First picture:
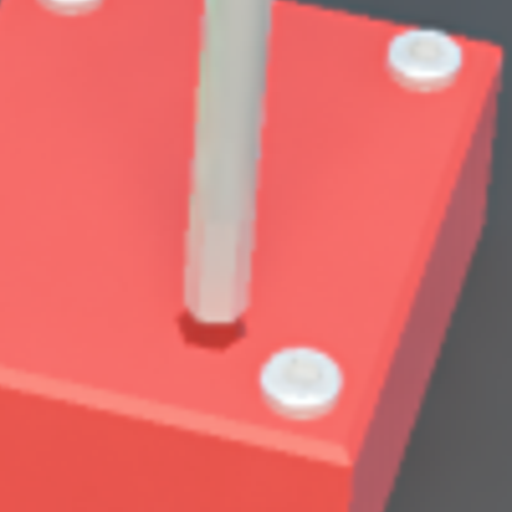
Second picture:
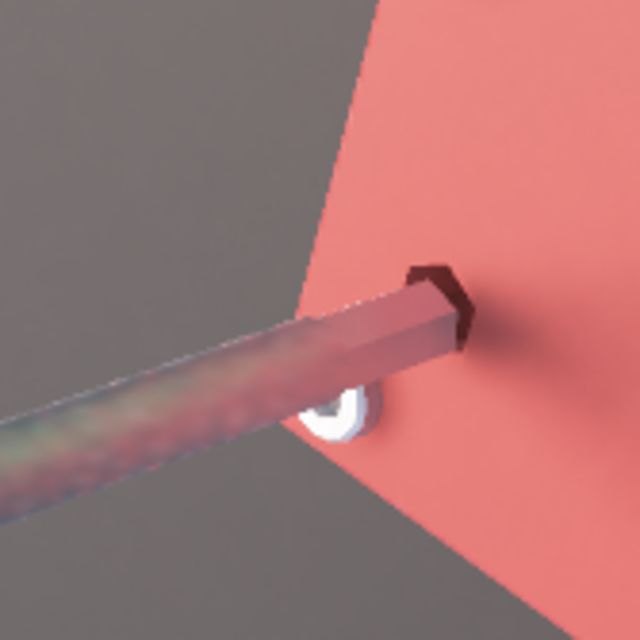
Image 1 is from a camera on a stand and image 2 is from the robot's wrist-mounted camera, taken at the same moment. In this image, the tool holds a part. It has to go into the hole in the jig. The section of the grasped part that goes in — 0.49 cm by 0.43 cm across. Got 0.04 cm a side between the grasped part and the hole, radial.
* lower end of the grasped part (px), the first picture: (215,306)
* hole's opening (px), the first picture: (211,326)
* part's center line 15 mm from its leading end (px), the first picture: (227,150)
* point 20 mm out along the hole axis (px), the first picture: (223,128)
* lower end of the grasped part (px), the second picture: (428,319)
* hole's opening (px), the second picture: (436,308)
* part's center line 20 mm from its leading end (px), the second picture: (193,404)
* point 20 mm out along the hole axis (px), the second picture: (183,380)
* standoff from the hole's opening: 1 mm
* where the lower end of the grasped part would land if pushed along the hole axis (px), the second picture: (445,314)
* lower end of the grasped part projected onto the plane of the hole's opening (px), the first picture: (214,320)
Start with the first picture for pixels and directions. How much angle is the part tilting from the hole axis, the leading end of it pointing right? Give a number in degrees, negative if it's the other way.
-1
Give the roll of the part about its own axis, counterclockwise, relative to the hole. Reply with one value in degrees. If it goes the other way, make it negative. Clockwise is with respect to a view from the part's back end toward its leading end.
13
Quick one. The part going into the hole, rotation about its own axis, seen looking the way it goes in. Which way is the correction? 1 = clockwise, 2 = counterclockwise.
1
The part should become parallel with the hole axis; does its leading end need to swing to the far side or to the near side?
far side
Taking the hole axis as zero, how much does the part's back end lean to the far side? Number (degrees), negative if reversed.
4
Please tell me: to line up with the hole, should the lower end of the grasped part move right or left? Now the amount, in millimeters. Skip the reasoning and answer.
0 mm
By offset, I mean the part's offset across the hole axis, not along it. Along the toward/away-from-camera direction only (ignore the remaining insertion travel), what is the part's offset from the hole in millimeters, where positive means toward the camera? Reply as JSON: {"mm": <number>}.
{"mm": -1}
